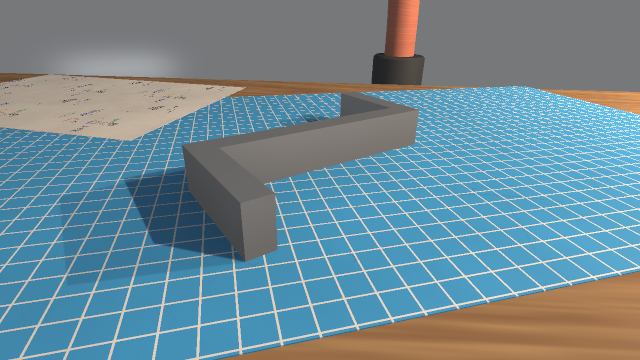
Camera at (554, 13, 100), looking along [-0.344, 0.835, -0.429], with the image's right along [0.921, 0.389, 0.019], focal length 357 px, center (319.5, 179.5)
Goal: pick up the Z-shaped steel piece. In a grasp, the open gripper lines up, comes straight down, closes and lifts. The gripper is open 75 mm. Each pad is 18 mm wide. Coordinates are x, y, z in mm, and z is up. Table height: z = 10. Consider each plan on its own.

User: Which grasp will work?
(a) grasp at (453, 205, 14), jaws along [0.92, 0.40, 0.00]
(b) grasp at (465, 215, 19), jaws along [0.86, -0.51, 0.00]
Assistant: (b)
